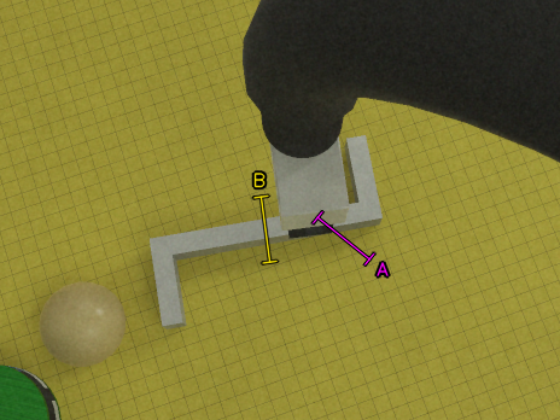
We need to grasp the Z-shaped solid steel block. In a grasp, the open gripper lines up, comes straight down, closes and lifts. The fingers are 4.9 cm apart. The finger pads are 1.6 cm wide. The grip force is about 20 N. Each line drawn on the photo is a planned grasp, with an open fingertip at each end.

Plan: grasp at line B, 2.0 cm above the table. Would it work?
Yes.
